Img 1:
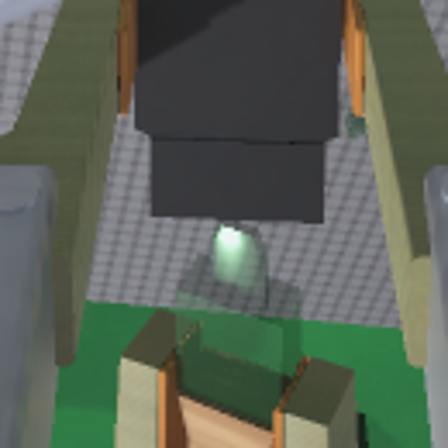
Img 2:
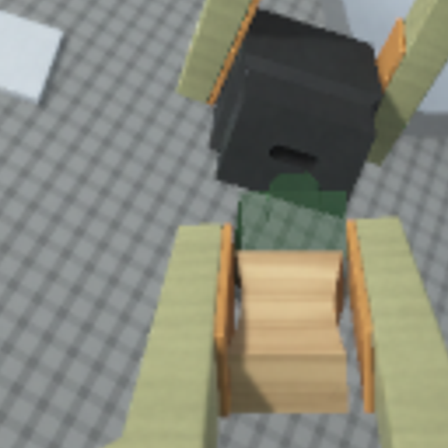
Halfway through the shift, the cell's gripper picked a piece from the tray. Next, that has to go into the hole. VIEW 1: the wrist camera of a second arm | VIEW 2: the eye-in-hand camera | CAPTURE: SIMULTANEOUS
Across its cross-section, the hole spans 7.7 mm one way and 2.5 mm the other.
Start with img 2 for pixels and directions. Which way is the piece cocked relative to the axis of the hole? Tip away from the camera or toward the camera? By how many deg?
4.3° toward
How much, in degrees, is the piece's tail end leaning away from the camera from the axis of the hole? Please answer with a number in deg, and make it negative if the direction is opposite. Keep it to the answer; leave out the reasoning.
4.3
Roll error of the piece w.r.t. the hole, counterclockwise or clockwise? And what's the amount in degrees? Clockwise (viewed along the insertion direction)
21.1° counterclockwise
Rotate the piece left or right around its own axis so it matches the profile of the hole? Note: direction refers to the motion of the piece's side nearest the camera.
right
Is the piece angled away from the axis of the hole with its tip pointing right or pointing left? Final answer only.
right
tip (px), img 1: (239, 226)
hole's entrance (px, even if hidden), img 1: (239, 181)
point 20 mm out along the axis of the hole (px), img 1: (238, 340)
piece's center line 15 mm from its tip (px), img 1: (238, 337)
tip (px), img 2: (294, 176)
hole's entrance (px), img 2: (294, 157)
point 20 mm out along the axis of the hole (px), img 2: (295, 233)
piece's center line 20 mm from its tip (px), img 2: (291, 269)
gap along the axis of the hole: 6 mm
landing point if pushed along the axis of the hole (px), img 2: (294, 157)
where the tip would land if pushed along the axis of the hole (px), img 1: (239, 182)
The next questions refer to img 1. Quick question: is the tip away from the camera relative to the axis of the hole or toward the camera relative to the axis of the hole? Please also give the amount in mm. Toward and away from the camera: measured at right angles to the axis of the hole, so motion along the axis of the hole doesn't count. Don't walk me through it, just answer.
0 mm
